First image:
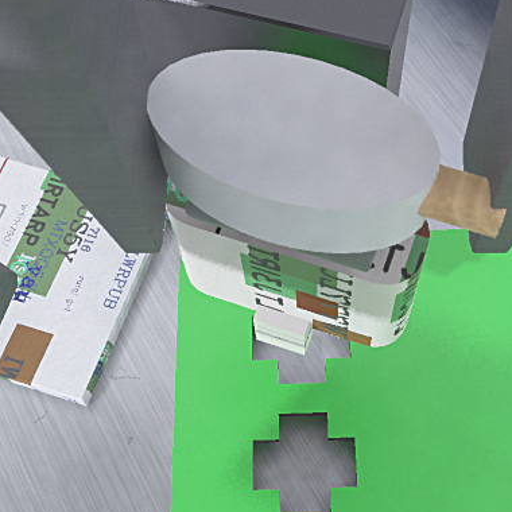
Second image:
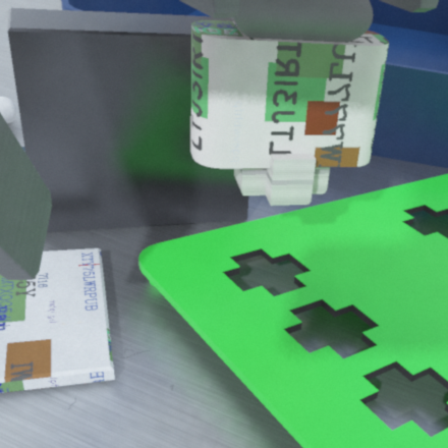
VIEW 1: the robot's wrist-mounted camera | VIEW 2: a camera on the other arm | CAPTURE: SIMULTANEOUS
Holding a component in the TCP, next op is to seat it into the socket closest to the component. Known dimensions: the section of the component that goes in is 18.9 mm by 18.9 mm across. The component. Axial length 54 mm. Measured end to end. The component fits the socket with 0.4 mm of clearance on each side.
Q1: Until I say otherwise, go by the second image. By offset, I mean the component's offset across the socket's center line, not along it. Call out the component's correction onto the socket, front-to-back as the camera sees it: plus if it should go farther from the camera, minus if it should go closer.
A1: +1.7 mm
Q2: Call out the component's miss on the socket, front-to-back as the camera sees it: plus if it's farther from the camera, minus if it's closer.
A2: -1.7 mm
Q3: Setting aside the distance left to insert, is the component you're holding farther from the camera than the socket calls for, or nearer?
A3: Nearer
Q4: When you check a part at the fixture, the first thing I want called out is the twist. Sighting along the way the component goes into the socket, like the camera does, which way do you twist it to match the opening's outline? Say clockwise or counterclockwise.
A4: counterclockwise
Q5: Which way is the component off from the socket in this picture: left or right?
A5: right
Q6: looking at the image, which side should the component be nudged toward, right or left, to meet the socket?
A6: left
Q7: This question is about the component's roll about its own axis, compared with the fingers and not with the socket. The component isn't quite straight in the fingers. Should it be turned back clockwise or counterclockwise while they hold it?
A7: It should be turned back counterclockwise, 19 degrees.
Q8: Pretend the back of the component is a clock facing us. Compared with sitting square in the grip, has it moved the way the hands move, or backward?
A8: It has moved the way the hands move, 19°.
